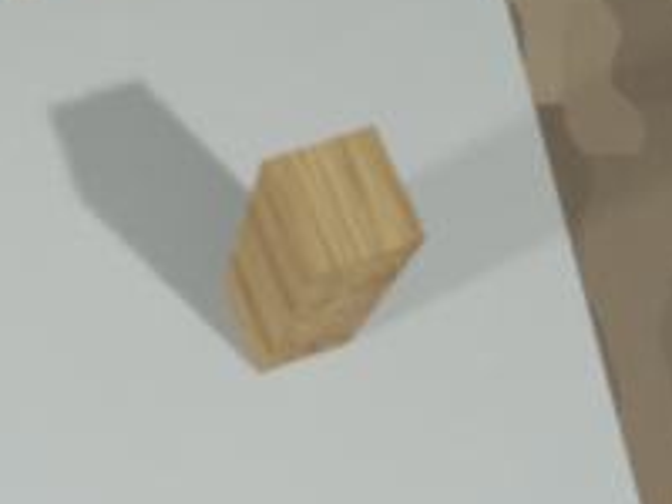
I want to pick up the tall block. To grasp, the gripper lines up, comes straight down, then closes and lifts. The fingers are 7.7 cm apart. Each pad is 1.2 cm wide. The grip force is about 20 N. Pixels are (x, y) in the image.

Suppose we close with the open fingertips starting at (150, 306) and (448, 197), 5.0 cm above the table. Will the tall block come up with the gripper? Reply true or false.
true
